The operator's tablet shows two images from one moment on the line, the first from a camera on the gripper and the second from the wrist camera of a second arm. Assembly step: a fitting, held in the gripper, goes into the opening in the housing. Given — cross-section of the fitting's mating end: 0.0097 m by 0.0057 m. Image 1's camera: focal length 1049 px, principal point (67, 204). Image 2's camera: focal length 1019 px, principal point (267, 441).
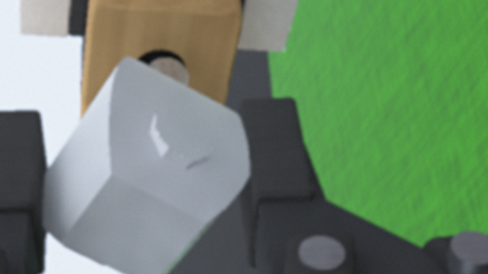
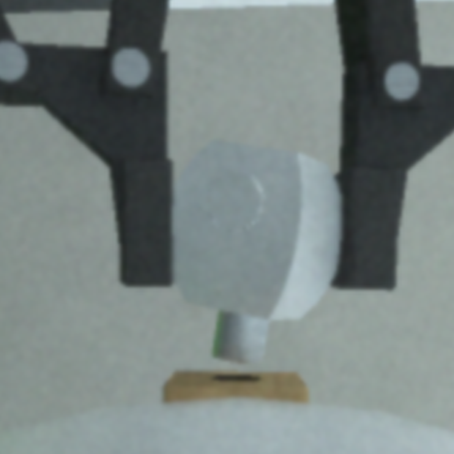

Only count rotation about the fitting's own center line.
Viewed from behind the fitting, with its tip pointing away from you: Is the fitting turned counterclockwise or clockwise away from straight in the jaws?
clockwise
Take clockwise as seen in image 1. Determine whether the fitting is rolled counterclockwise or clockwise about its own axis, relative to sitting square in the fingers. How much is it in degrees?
clockwise, 31.2°
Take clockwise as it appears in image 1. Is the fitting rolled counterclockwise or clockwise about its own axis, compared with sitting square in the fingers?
clockwise
